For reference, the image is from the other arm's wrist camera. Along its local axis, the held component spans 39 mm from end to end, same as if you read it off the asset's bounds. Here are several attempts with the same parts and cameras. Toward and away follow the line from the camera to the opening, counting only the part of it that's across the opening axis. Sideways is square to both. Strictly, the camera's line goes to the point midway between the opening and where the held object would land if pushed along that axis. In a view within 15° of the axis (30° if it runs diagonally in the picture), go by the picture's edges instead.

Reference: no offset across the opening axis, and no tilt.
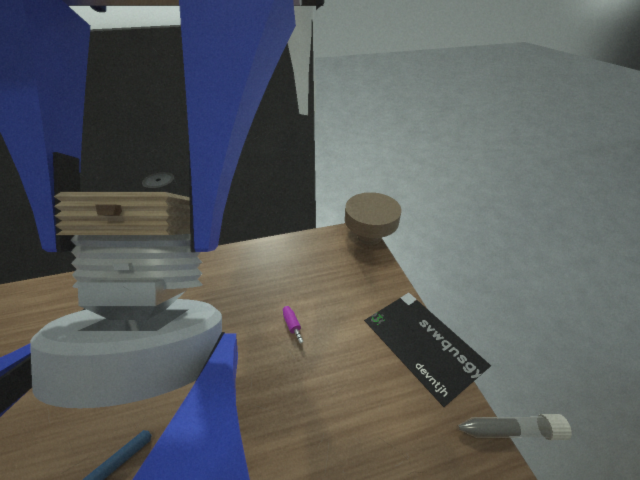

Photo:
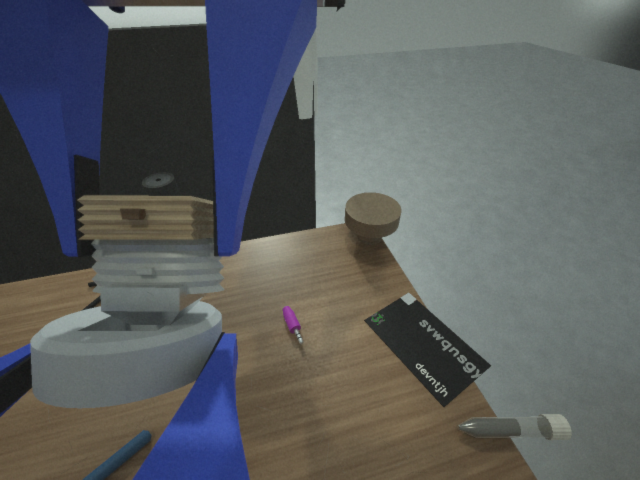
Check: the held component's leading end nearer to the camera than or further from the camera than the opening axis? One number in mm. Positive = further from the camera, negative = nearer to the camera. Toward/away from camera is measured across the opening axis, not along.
-5
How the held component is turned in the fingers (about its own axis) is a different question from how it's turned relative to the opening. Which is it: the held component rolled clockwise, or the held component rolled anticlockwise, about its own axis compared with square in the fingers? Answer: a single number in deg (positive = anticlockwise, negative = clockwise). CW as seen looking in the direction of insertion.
0.0
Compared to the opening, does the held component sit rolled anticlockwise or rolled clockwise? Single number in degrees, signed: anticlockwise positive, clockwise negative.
0.3

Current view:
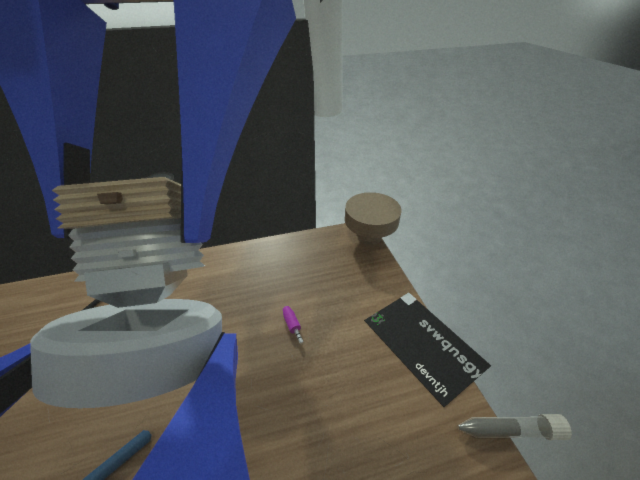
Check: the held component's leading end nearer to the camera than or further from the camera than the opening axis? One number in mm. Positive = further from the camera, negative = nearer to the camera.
3
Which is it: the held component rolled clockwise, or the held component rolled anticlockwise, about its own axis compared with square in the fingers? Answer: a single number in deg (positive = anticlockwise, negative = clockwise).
10.9
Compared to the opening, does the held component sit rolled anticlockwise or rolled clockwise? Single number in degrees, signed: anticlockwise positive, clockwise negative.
5.9

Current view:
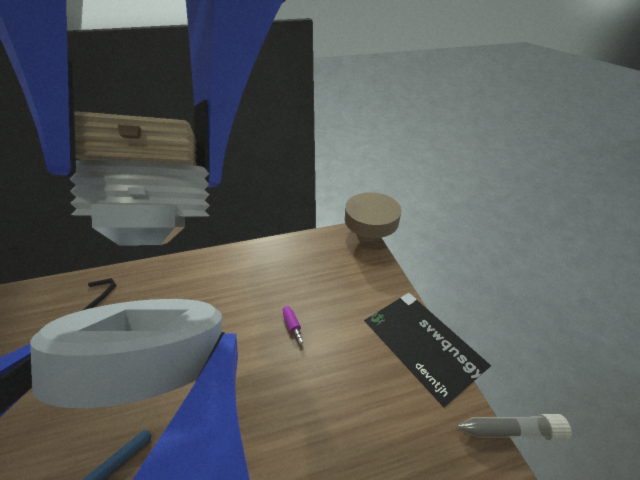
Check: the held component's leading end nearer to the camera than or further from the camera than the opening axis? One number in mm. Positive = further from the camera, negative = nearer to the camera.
3
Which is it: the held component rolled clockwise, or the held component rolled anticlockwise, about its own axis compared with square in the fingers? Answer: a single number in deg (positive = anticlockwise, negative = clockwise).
-28.9
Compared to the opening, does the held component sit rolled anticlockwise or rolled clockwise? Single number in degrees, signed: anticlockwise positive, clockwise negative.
15.3

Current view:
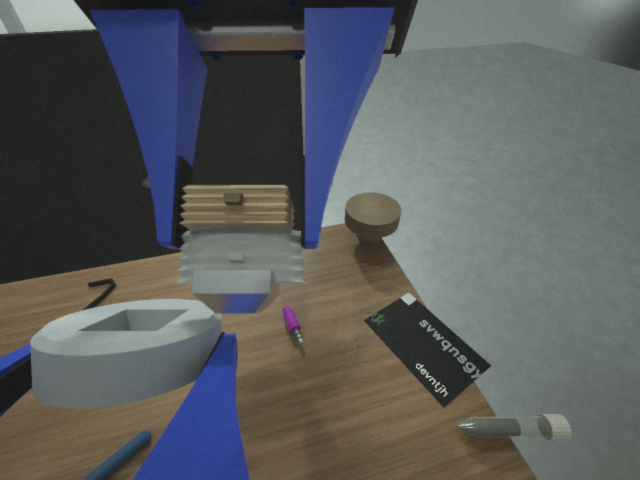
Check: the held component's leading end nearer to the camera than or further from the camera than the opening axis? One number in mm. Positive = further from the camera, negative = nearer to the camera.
-15
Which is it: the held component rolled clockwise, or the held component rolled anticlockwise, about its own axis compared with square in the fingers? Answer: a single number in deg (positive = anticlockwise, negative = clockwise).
0.0
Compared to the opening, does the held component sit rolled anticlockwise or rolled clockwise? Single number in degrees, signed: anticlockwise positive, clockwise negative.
-0.4

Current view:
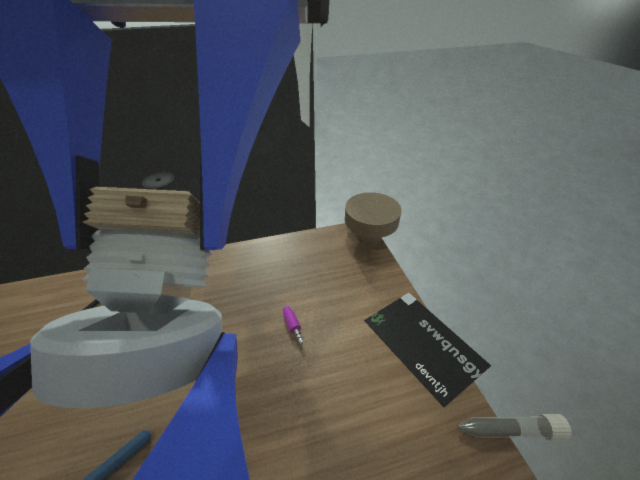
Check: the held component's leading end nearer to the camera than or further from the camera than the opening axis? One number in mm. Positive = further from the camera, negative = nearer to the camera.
0
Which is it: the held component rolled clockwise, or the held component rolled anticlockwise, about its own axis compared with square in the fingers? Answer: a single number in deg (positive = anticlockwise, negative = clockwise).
0.3
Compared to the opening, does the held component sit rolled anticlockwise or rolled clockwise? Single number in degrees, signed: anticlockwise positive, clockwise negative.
0.0

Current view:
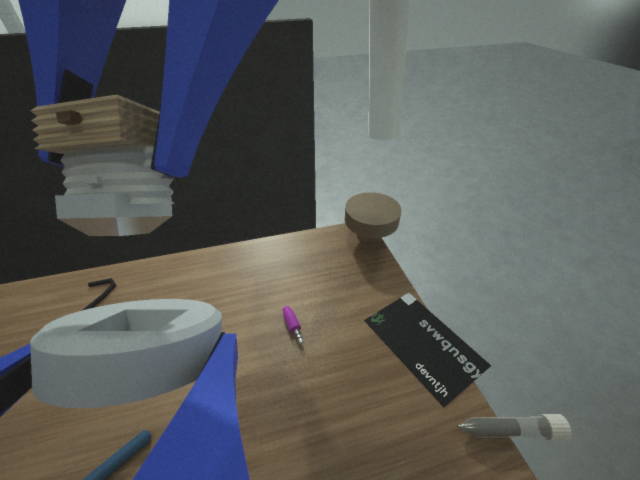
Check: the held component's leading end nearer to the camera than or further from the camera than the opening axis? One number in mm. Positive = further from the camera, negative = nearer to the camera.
4
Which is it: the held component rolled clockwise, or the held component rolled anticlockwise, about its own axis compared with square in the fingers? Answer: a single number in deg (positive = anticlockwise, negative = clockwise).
0.7
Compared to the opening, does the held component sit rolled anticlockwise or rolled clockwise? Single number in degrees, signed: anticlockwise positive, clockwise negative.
-15.6

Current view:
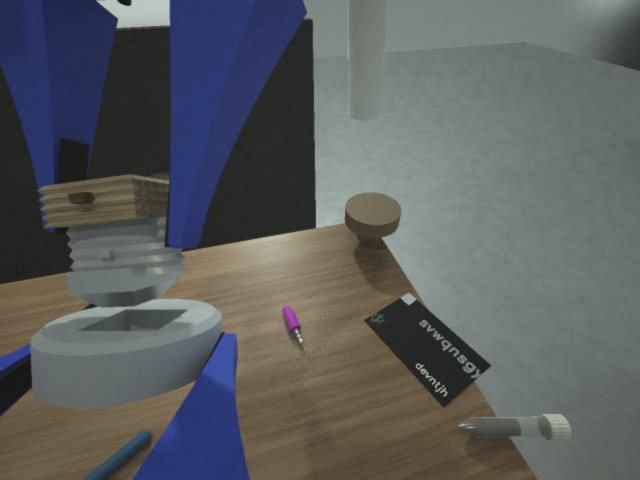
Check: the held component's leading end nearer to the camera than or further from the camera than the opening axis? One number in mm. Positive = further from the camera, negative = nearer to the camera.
2
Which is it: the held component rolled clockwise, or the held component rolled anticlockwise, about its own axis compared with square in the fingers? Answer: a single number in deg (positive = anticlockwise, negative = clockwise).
0.8
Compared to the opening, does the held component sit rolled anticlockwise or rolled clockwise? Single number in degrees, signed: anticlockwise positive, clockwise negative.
-11.0
